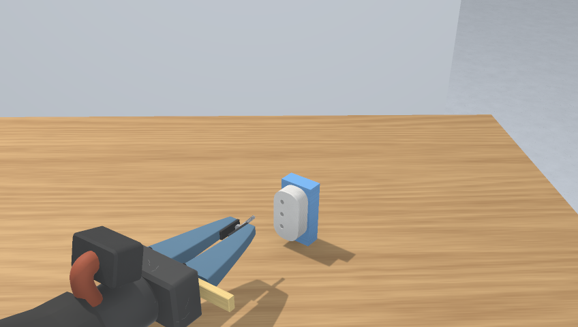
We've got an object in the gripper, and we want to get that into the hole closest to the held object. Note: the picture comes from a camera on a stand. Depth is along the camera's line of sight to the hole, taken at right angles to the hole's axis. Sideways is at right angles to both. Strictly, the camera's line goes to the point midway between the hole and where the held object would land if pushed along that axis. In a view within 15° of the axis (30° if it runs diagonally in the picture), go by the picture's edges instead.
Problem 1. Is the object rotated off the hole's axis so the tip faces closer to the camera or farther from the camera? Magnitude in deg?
Unclear from this view: somewhere between 18 deg closer and 18 deg farther. I'd look again from closer, or from another side.
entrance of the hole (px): [281, 202]
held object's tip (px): [253, 216]
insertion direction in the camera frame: [0.59, -0.37, 0.72]
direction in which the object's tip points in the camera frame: [0.59, -0.45, 0.68]
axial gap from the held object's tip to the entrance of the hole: 35.7 mm
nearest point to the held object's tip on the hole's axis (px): [255, 220]
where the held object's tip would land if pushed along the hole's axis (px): [280, 199]
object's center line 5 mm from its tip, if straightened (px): [250, 219]
